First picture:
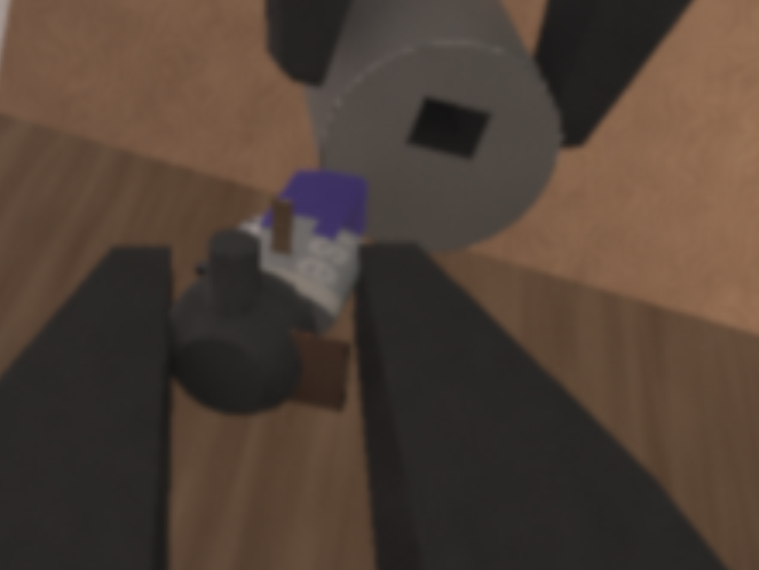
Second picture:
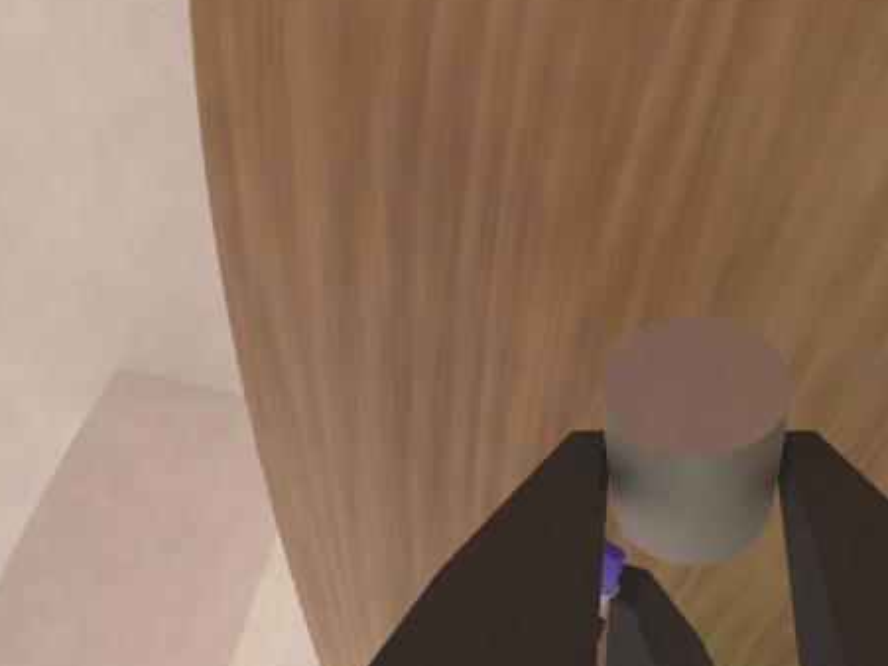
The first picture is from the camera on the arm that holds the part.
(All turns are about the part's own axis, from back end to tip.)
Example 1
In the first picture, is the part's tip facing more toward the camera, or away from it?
Away
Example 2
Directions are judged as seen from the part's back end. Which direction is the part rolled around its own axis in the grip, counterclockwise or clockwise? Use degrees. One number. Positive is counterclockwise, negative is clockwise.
-1
